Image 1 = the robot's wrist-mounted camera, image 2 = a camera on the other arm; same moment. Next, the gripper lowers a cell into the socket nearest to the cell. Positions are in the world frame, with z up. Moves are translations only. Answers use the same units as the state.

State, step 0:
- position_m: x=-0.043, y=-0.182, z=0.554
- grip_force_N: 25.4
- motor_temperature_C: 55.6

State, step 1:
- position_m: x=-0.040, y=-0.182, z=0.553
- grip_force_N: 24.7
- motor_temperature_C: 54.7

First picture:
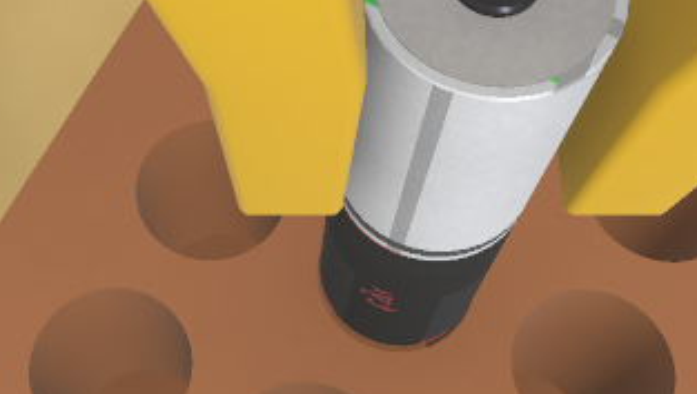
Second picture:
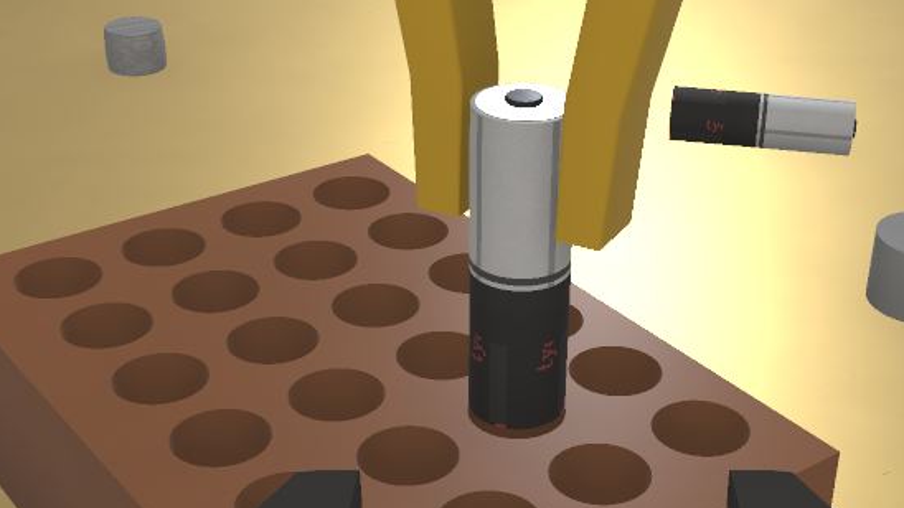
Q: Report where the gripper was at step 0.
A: x=-0.043, y=-0.182, z=0.554
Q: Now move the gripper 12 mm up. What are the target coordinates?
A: x=-0.040, y=-0.182, z=0.565
